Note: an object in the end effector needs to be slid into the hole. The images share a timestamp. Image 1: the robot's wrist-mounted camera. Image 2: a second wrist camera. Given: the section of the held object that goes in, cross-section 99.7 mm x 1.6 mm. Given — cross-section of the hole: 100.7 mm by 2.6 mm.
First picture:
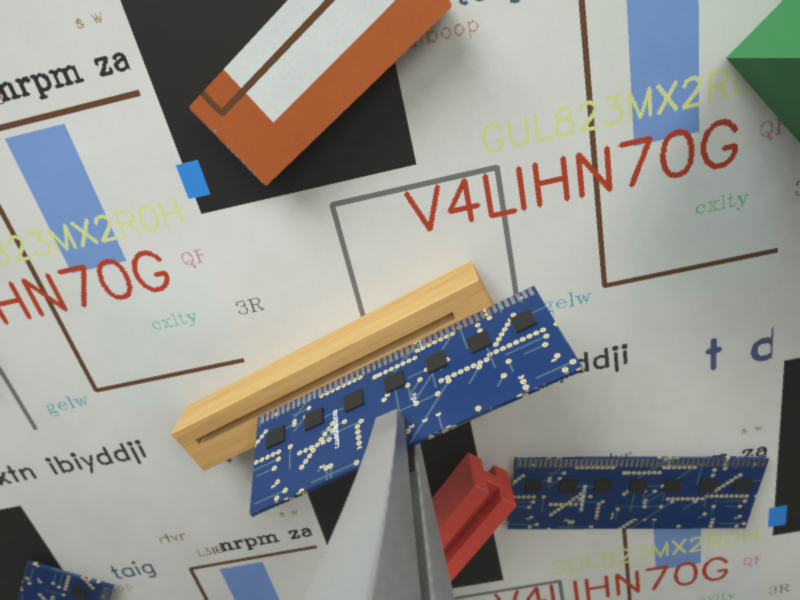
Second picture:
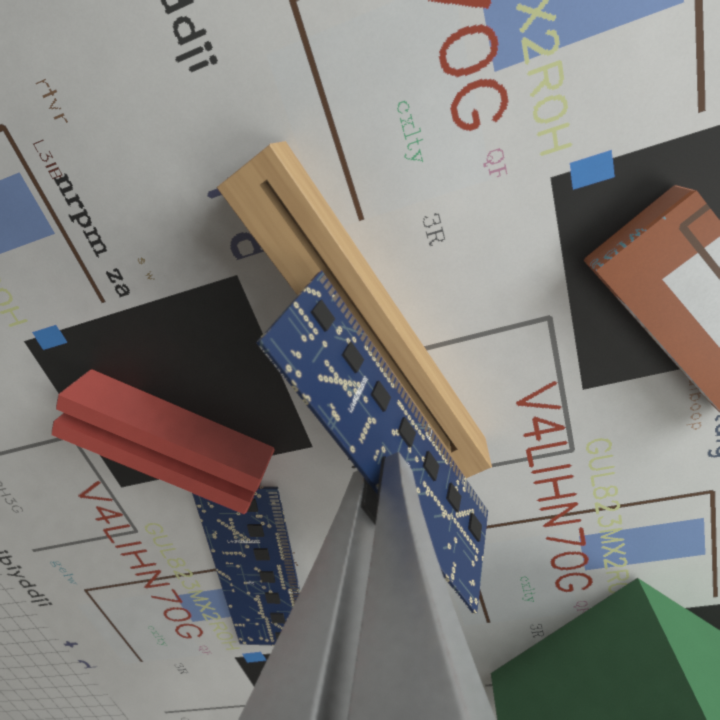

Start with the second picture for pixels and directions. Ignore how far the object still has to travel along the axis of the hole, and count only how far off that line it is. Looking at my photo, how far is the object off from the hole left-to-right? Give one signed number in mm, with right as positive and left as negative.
+15 mm
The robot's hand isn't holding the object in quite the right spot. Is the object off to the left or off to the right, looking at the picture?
It's off to the right.
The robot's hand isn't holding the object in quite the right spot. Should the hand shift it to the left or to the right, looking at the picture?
It should shift it to the left.
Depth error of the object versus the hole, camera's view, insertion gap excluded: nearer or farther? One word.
farther
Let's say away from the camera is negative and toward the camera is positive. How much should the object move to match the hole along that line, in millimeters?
+22 mm
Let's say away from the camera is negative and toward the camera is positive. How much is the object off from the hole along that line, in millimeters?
-22 mm
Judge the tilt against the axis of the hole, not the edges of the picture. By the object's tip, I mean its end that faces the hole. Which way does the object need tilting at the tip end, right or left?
Left
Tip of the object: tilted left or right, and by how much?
Right by 11°
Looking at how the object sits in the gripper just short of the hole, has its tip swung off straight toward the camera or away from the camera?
Its tip has swung 9° toward the camera.
